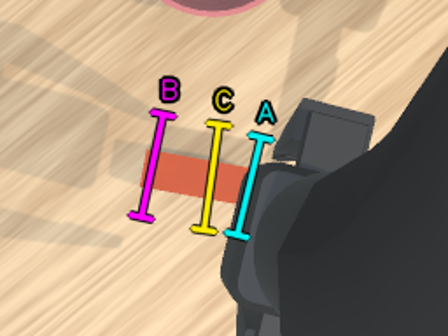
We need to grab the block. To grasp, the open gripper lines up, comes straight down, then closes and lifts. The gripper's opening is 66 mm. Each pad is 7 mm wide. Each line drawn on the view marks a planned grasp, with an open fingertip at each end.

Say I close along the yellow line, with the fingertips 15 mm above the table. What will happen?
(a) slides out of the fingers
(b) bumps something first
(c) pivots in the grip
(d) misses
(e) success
e
